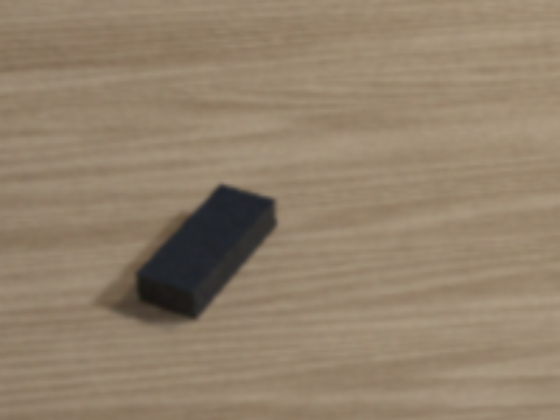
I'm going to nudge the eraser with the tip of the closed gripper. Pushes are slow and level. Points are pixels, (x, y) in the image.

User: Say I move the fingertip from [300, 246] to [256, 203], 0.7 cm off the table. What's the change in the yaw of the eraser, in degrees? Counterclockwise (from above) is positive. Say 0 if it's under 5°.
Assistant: 32
